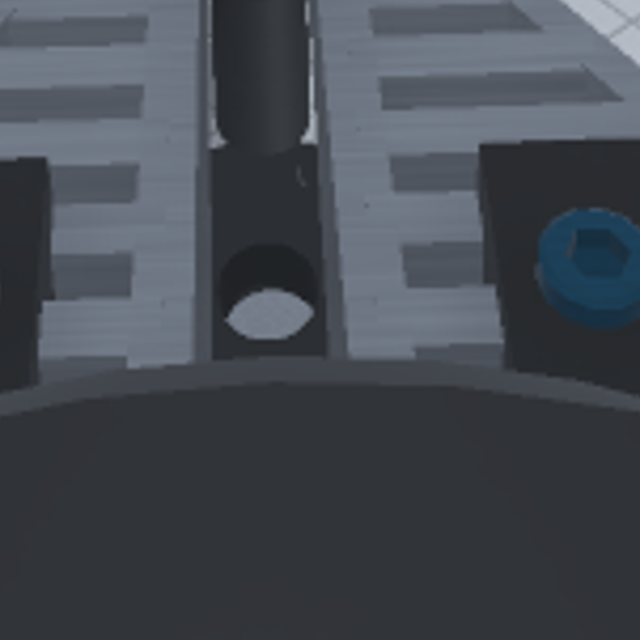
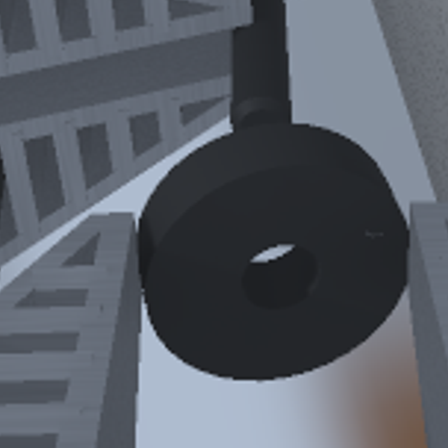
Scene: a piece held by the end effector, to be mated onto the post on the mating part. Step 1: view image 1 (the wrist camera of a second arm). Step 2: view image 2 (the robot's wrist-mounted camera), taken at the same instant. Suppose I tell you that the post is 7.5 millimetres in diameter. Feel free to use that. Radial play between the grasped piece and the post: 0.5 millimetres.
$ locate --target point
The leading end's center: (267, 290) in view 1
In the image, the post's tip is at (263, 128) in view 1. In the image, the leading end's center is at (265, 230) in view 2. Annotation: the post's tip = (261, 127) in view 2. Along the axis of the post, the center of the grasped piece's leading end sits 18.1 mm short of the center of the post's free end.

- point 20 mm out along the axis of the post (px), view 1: (270, 307)
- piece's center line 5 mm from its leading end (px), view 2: (275, 260)
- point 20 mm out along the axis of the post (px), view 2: (264, 241)
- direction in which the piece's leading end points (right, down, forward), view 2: [-0.21, -0.46, 0.86]
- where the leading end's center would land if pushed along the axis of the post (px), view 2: (262, 128)
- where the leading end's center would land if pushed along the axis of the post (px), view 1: (261, 127)
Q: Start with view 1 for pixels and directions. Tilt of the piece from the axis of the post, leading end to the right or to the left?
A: left
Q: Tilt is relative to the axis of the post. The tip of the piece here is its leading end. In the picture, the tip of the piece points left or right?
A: left
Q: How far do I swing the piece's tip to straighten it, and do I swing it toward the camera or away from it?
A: 11.5°, away from the camera
